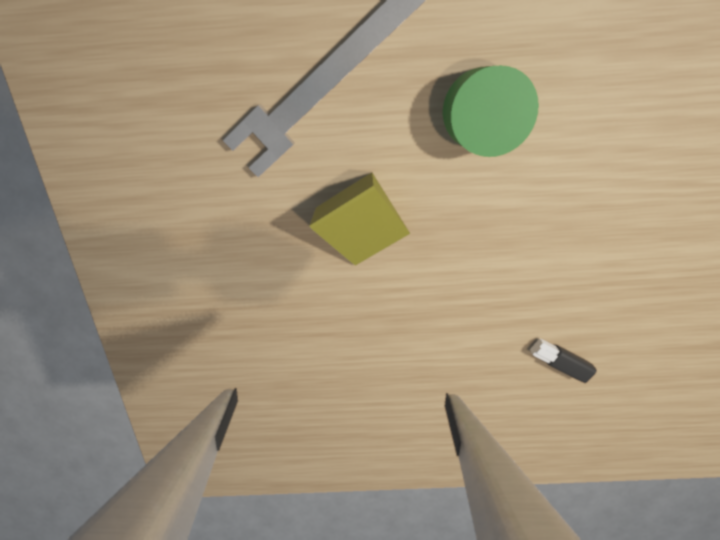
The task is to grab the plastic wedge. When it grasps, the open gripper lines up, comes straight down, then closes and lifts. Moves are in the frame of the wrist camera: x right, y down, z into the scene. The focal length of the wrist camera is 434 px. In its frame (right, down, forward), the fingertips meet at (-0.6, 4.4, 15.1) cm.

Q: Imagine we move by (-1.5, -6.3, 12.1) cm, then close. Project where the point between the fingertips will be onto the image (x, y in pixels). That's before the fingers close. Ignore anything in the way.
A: (326, 239)

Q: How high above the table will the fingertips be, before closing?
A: 1.7 cm

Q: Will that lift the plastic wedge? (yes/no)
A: no

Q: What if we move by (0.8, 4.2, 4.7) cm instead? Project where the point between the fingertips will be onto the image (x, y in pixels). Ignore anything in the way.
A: (362, 458)

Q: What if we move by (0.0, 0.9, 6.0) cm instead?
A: (346, 378)
